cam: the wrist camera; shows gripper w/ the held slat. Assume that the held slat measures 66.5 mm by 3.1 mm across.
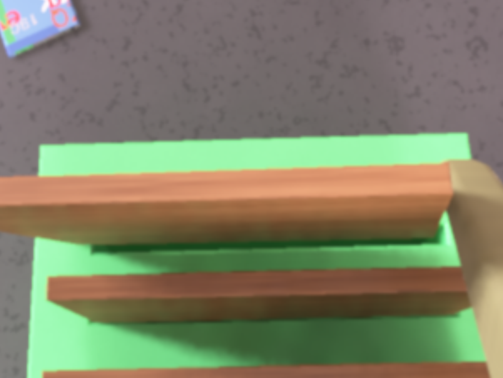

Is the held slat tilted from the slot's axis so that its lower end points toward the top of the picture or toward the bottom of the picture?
Up
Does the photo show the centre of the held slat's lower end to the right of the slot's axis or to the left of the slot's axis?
Left
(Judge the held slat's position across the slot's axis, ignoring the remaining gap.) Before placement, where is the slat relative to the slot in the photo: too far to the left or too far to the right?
It's too far to the left.
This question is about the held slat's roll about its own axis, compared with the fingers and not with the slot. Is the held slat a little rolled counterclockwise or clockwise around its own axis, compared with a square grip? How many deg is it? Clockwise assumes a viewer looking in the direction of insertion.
1 degree counterclockwise
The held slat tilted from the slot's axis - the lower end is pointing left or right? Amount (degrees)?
8 degrees right
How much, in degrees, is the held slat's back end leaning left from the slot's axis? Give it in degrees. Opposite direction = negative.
8
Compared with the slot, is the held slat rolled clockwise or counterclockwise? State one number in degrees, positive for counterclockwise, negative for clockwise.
-1
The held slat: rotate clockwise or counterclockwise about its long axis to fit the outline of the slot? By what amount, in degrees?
1 degree counterclockwise
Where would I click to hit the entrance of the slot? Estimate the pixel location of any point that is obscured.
(268, 238)
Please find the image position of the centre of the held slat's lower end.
(249, 232)
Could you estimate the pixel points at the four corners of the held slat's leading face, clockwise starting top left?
(77, 226), (431, 218), (433, 237), (76, 244)
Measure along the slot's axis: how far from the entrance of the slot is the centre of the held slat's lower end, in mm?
Hard to tell from nearly end-on: about 0 to 11 mm. A side view would settle it.
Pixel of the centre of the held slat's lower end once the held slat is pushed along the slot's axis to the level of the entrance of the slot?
(249, 235)
